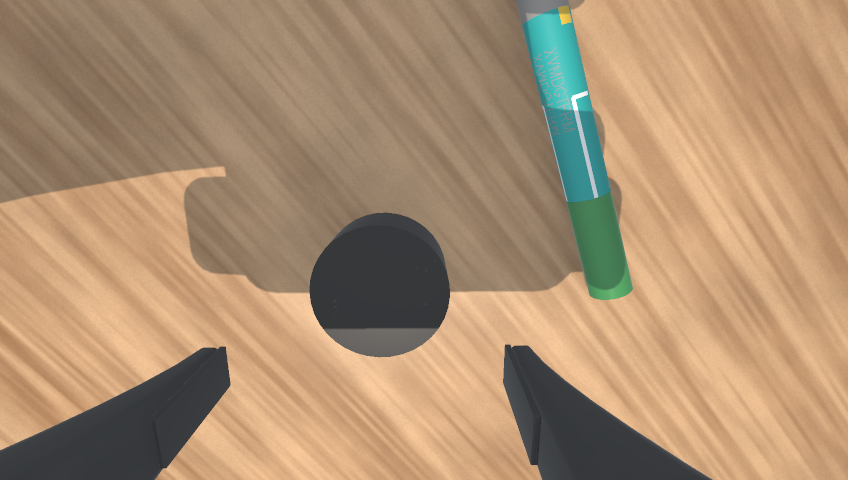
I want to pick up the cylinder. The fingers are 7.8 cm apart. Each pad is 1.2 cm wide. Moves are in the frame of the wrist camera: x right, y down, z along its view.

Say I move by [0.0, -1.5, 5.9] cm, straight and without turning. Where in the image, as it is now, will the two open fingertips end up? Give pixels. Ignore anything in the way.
[293, 289] and [475, 288]

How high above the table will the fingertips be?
-0.5 cm

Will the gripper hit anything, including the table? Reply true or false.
true

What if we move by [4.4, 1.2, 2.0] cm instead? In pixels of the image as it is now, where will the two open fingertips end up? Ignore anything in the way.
[389, 384] and [624, 382]
